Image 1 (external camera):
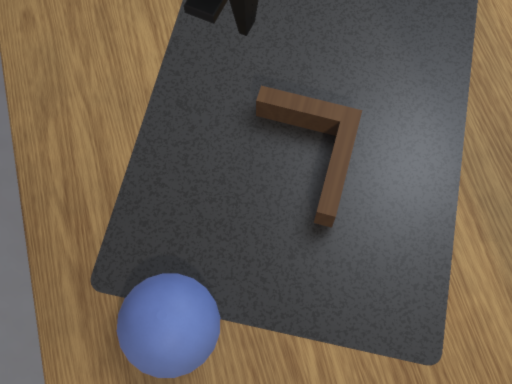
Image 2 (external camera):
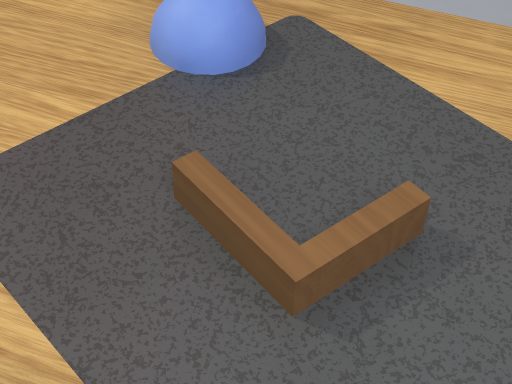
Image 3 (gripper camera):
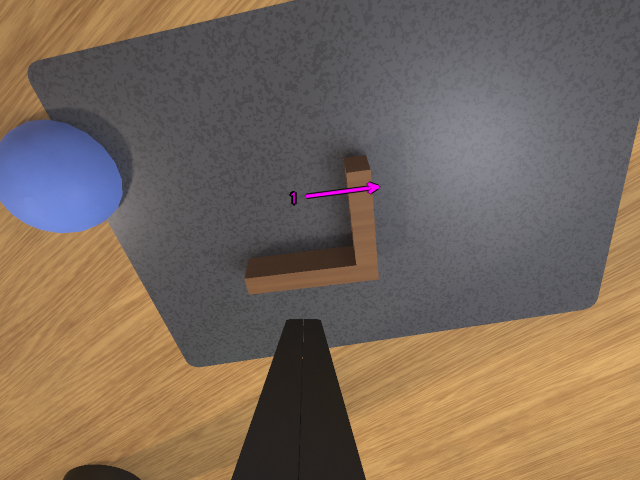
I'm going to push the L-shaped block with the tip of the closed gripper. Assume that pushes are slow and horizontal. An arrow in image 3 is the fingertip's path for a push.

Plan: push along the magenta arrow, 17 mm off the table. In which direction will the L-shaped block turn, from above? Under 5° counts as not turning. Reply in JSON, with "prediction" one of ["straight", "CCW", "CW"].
{"prediction": "CW"}
